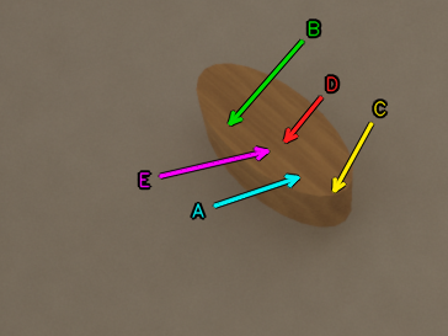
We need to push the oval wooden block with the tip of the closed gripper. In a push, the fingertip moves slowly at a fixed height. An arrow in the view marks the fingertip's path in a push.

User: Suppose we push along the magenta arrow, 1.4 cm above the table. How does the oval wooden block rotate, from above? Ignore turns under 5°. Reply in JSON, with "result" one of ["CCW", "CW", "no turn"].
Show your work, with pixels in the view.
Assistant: The push goes from (160, 176) to (266, 151).
In the view, it goes mostly right.
The center of mass is at (274, 144).
The push's line passes through the center of mass.
Pushing right, through the center of mass, slides it with almost no turn.
Answer: {"result": "no turn"}
